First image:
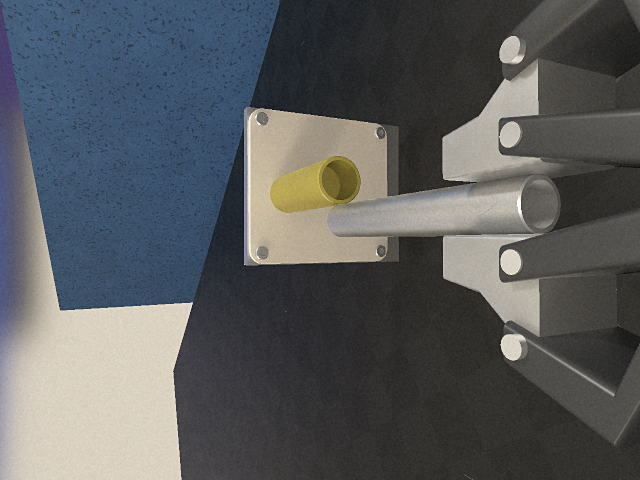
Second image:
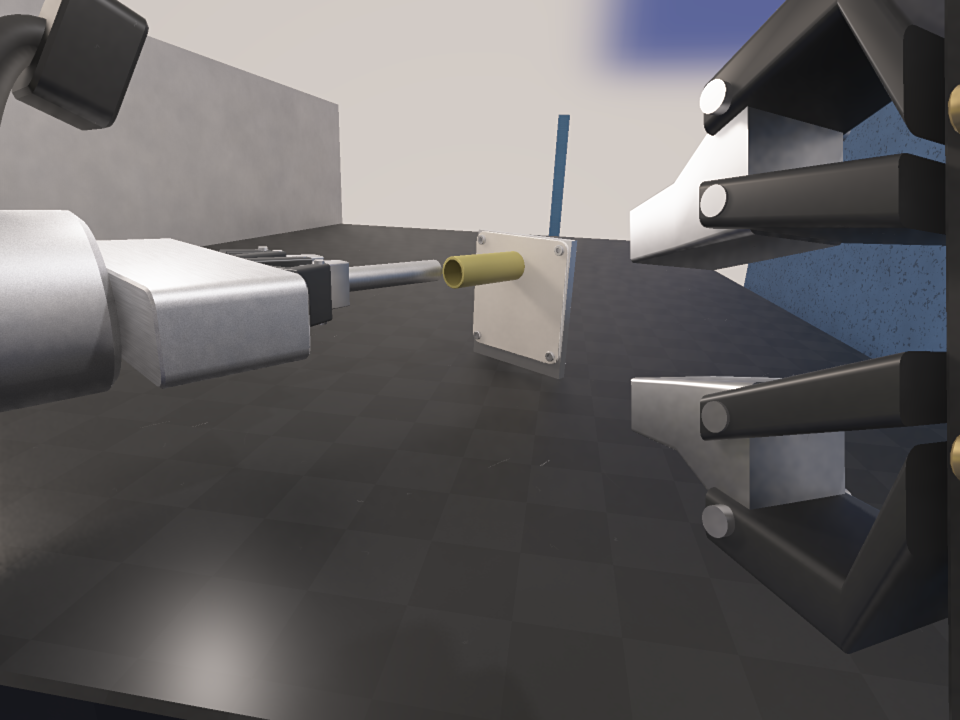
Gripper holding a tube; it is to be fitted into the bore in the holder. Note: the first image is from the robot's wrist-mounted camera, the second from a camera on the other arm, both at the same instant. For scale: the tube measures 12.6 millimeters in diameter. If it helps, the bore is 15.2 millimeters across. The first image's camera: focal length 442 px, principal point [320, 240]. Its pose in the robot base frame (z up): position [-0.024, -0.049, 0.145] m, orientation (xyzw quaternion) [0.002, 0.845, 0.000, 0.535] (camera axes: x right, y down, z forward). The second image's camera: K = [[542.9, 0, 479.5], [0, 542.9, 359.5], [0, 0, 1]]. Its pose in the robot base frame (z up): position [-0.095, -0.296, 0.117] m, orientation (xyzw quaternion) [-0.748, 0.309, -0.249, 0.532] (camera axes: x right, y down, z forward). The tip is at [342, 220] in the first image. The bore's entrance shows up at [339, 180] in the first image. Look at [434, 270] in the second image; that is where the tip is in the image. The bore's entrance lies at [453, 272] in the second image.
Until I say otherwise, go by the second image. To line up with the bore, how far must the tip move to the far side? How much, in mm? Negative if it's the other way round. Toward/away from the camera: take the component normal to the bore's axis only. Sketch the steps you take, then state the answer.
The second image: tip at [434, 270], bore at [453, 272]
The first image: tip at [342, 220], bore at [339, 180]
Let g be the gap along the axis, d the offset away from the second image's camera, and s the offset downward in the second image
s ≈ -2.5 mm
In the second image it looks 10.6 mm out along the axis: 0.72 g + 0.69 d = 10.6
In the first image it looks 15.0 mm across the axis (down is positive): 1.0 d + 0.07 s = 15.0
Solving: g = 0.2 mm, d = 15.2 mm
Answer: -15.2
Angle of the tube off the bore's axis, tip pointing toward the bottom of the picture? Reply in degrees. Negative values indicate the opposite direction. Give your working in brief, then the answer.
Tip at [434, 270]
50 mm back along its center line: [364, 277]
If it were straight, that would be at [364, 278]
The difference has a component of 0.2 px toward the top of the picture
At about 1.92 px/mm, that's 0.2 / 1.92 = 0.1 mm
Its rear end leans asin(0.1 / 50) = 0° that way
Answer: 0
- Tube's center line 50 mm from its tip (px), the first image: [427, 213]
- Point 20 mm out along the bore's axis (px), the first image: [367, 172]
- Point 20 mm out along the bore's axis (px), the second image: [426, 275]
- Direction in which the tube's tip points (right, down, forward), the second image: [0.69, -0.19, 0.70]
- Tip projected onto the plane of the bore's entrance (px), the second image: [435, 270]
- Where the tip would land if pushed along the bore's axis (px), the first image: [341, 220]
